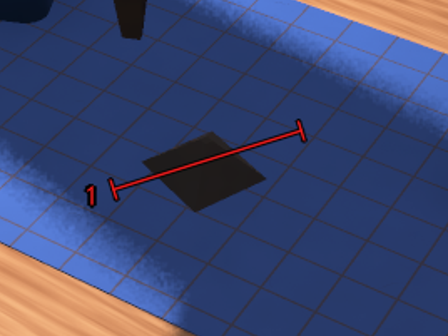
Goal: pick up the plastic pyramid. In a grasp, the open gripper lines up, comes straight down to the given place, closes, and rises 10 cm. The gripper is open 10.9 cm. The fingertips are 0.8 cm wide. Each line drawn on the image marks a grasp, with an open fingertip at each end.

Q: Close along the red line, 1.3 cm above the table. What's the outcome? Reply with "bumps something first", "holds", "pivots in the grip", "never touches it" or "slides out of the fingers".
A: slides out of the fingers
